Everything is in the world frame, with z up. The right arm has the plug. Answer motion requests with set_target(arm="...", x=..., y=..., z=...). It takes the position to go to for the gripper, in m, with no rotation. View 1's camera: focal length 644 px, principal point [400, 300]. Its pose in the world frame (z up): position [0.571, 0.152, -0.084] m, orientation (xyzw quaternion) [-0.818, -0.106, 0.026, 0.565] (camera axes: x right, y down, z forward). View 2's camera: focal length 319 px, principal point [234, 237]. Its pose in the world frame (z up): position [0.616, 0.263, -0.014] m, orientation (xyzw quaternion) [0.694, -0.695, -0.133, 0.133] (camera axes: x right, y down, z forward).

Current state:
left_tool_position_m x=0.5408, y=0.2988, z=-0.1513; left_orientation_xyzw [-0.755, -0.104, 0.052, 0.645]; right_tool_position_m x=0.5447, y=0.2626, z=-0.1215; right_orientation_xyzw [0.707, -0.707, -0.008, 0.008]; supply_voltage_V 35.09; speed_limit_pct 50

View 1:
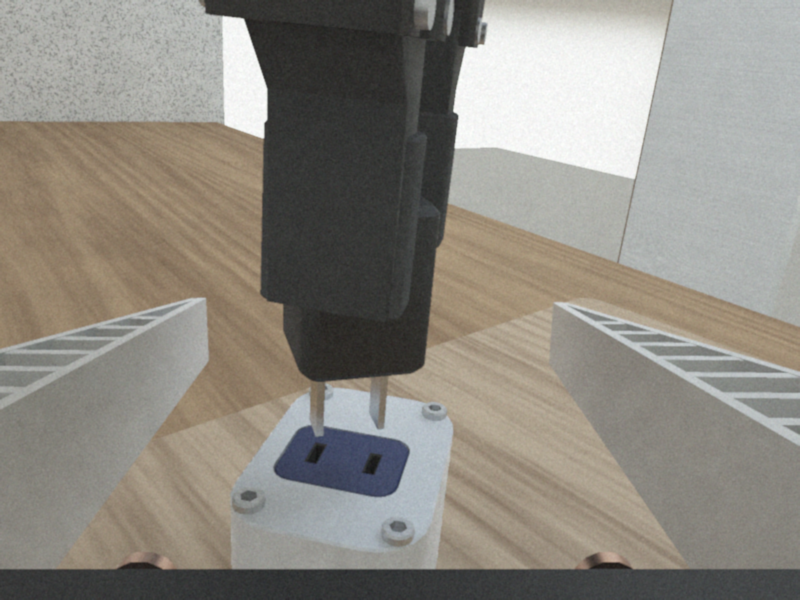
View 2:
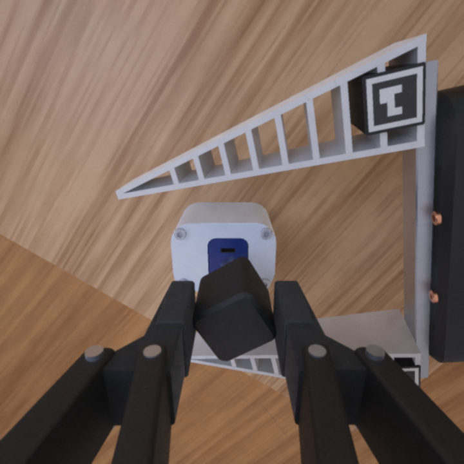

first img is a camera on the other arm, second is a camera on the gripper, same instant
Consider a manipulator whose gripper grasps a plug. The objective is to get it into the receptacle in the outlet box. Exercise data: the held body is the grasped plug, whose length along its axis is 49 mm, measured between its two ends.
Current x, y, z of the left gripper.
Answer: x=0.5408, y=0.2988, z=-0.1513
